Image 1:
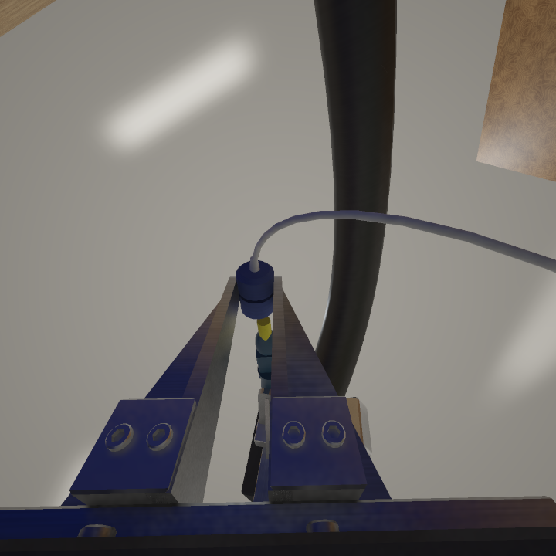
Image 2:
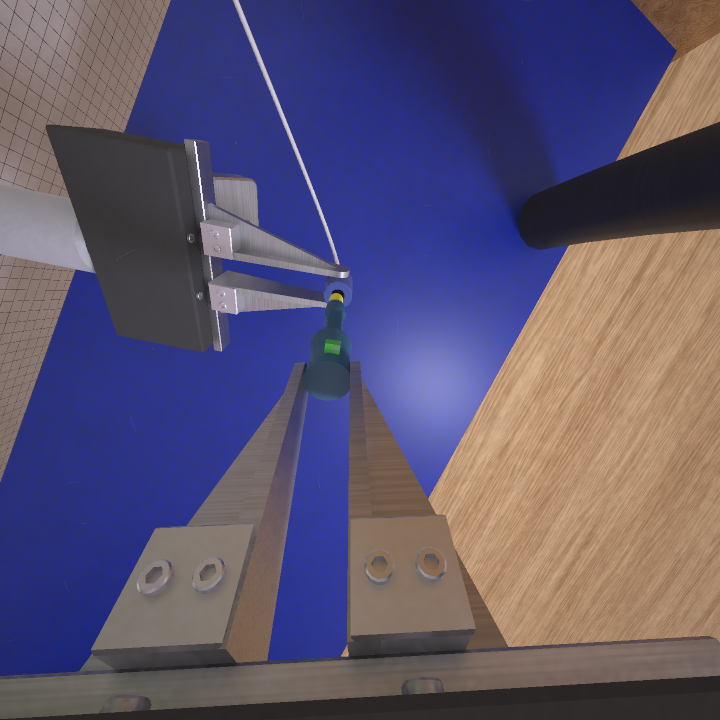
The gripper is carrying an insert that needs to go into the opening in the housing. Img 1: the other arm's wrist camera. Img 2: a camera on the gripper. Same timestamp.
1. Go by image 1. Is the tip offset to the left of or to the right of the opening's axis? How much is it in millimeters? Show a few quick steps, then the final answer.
Tip at [263, 320], opening at [258, 306]
Gap along the axis ≈ 10.5 mm
Pushed straight in, it lands at [262, 307]
Its miss has a component of 4.6 px right
Scale that way ≈ 1.99 px/mm
Offset = 4.6 / 1.99 = 2.3 mm
Final answer: Right, 2.3 mm
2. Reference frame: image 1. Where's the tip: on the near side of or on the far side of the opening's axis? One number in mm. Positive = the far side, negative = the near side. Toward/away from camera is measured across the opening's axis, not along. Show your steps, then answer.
Image 1: tip at [263, 320], opening at [258, 306]
Image 2: tip at [336, 299], opening at [337, 295]
Let g be the gap along the axis, d the offset away from image 1's camera, and s the offset to the right in image 1
s ≈ 2.3 mm
In image 1 it looks 7.6 mm out along the axis: 0.67 g - 0.74 d + 0.01 s = 7.6
In image 2 it looks -0.5 mm across the axis (right is positive): 1.0 d + 0.09 s = -0.5
Solving: g = 10.5 mm, d = -0.7 mm
Final answer: -0.7
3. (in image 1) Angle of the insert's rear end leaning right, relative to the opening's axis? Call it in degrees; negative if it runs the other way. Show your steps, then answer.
Tip at [263, 320]
50 mm back along its center line: [269, 366]
If it were straight, that would be at [266, 367]
The difference has a component of 3.2 px right
At about 1.49 px/mm, that's 3.2 / 1.49 = 2.1 mm
Its rear end leans asin(2.1 / 50) = 2° that way, so its tip points left
Final answer: 2
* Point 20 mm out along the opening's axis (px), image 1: [260, 330]
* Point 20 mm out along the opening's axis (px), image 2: [335, 310]
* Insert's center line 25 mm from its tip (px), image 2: [334, 318]
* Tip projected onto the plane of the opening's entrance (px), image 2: [337, 291]
